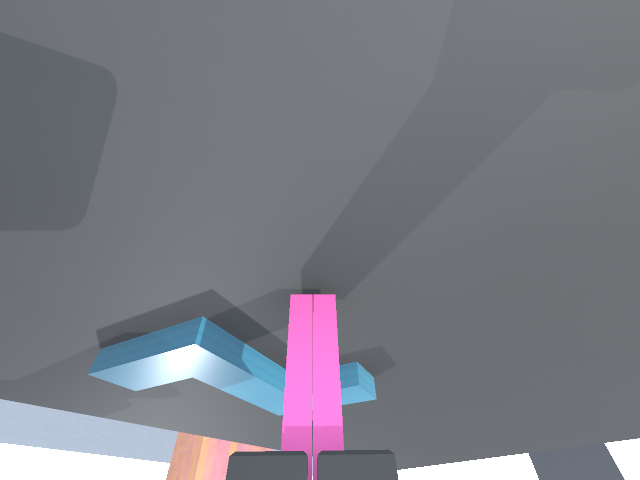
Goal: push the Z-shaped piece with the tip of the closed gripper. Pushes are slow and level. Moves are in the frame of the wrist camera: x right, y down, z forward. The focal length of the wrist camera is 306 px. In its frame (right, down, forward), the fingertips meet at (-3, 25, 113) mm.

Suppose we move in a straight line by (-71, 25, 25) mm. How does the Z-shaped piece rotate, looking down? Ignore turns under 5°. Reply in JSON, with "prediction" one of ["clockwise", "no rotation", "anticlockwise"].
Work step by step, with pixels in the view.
The push goes from (312, 307) to (156, 351).
In the view, it goes mostly left.
The center of mass is at (248, 376).
The push's line passes above the center of mass.
Pushing left, above the center of mass, turns it counterclockwise.
Answer: {"prediction": "anticlockwise"}

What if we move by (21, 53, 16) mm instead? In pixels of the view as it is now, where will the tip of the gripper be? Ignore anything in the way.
(363, 425)
